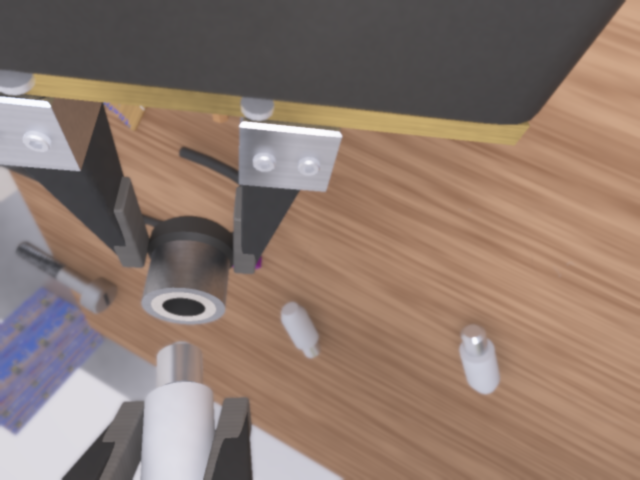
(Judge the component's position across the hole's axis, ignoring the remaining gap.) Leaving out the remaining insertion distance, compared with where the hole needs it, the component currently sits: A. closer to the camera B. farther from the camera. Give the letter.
B
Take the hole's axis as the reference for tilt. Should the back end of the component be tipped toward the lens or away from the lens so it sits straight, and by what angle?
Away from the lens, 12°
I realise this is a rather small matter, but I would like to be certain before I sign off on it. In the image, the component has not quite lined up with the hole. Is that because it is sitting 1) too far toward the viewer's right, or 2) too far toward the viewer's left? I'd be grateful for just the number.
1
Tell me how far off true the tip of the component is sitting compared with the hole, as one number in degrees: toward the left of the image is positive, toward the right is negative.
7°
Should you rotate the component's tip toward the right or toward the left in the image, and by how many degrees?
Toward the right, 7°
